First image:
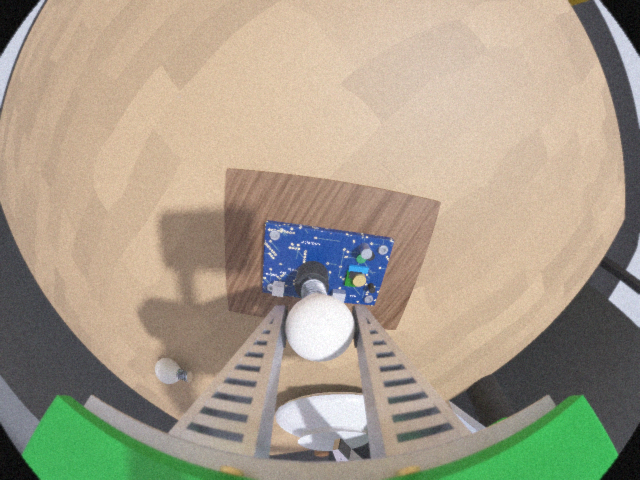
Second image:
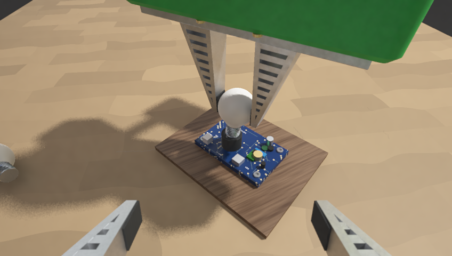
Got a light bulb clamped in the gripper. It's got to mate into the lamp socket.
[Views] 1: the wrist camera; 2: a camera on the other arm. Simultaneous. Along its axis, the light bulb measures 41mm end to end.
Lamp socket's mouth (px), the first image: [311, 288]
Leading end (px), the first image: [313, 288]
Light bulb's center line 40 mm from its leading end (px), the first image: [324, 351]
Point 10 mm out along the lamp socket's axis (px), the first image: [311, 300]
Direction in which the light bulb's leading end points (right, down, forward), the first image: [-0.12, -0.38, 0.92]
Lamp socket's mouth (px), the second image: [231, 133]
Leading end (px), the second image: [232, 132]
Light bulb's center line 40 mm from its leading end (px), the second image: [239, 93]
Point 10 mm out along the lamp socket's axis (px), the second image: [231, 123]
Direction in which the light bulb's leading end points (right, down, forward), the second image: [-0.09, 0.66, 0.74]
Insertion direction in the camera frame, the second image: [0.00, 0.72, 0.69]
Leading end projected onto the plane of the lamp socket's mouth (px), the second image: [232, 133]
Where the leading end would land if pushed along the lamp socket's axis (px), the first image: [313, 287]

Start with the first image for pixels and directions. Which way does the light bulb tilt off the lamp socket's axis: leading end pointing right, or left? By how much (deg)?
Left, 7°

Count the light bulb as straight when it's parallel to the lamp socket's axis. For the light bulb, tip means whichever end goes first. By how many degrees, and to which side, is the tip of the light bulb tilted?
7° to the left

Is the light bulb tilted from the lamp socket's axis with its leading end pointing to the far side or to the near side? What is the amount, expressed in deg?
0°

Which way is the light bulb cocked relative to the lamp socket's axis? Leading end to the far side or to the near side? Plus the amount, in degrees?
0°
